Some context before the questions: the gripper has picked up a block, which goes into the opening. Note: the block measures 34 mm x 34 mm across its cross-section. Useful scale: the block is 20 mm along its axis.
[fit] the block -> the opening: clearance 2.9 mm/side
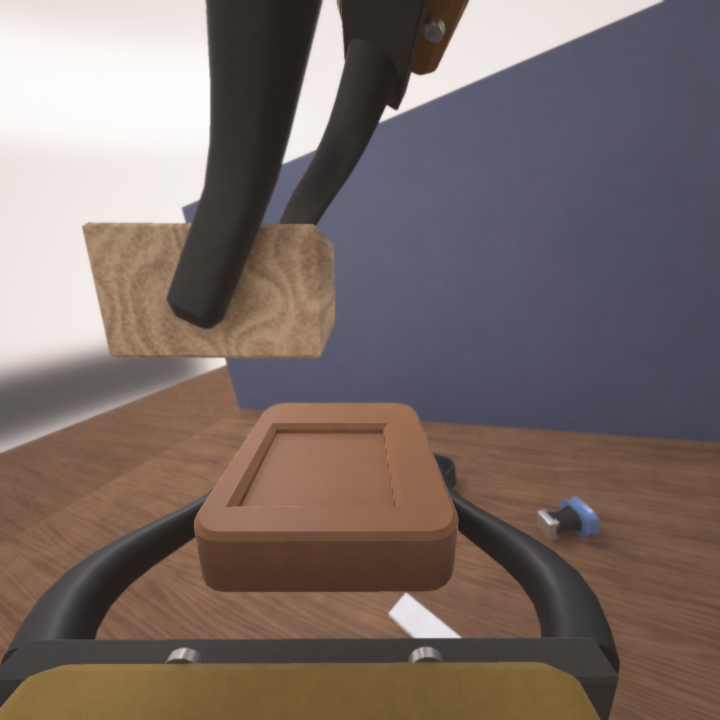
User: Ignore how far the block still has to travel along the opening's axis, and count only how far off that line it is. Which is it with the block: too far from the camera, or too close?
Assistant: Too close to the camera, 17 mm.

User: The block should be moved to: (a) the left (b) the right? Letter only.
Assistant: b

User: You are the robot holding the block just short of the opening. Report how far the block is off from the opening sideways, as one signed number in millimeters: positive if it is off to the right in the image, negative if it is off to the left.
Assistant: -17 mm

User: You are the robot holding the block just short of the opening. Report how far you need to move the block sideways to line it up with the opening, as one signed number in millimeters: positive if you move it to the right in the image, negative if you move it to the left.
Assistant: +17 mm
